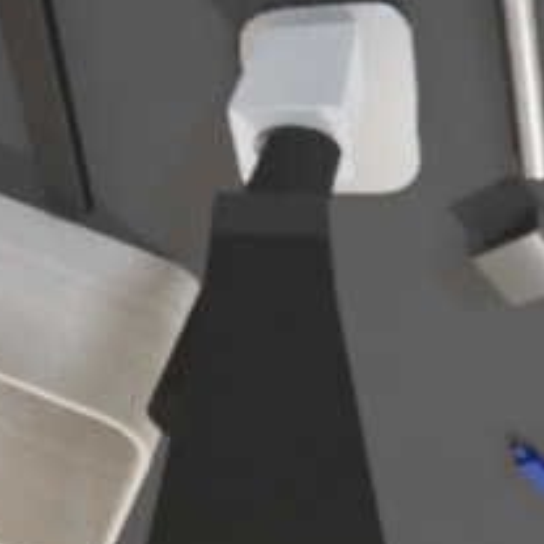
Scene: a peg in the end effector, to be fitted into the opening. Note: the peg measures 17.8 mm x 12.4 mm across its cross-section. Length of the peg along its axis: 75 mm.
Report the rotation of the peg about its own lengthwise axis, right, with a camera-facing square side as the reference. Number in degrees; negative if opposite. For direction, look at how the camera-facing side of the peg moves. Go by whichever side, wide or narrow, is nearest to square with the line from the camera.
-14
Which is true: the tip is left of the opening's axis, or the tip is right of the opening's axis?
Right
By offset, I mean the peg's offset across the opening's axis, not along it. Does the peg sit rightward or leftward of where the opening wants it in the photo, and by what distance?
Rightward, 3.1 mm
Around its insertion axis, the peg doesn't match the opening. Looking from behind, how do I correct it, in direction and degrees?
Counter-clockwise by 9°
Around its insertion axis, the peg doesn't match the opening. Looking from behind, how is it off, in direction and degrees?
Clockwise by 9°
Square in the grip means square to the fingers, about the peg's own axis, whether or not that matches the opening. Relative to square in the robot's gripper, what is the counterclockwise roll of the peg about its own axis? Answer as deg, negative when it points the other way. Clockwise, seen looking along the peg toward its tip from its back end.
0
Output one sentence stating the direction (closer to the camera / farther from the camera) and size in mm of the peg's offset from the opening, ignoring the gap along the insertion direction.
The peg is 2.1 mm closer to the camera.
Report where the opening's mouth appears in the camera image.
(289, 146)
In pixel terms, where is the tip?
(303, 149)
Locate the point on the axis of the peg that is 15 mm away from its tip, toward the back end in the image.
(290, 186)
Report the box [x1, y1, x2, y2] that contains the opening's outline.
[252, 124, 328, 168]
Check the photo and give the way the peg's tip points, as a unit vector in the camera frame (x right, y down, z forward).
[0.28, -0.49, 0.83]
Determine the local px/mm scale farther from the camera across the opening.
3.5
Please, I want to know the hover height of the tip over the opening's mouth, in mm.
2.5 mm
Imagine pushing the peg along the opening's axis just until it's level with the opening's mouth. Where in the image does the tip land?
(304, 143)
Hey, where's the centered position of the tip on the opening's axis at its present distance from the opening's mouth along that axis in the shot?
(288, 153)
